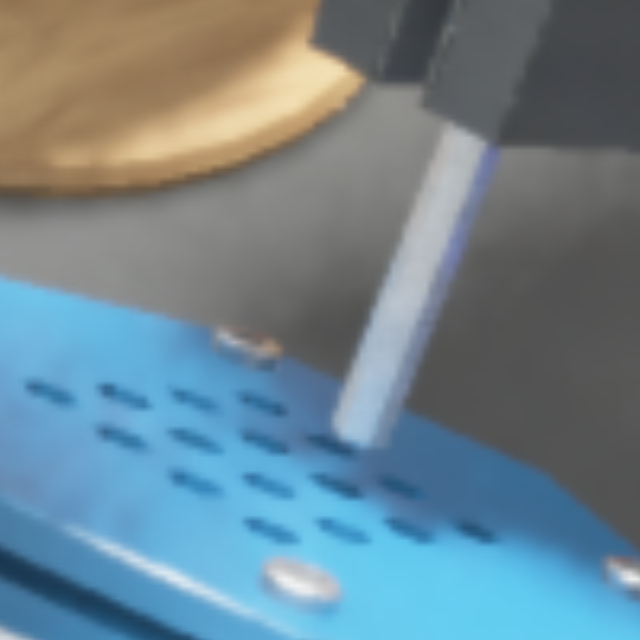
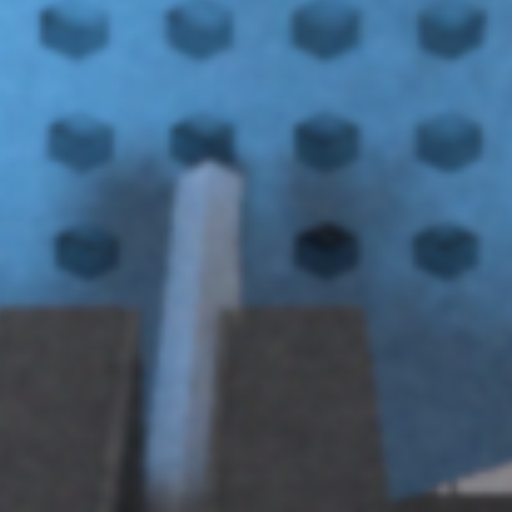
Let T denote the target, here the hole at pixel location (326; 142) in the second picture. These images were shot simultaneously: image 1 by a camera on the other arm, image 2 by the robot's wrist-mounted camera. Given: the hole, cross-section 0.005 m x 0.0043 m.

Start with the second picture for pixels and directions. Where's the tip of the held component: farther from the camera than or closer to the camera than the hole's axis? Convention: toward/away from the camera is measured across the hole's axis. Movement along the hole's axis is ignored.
farther

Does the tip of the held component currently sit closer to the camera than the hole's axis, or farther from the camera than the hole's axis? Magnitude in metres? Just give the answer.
0.0014 m farther
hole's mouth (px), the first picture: [264, 443]
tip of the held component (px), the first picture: [357, 439]
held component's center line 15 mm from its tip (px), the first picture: [425, 261]
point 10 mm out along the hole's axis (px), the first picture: [309, 327]
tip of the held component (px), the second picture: [210, 189]
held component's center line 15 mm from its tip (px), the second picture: [198, 333]
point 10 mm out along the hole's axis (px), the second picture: [325, 232]
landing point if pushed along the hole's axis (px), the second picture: [213, 156]
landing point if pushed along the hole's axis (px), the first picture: [339, 483]
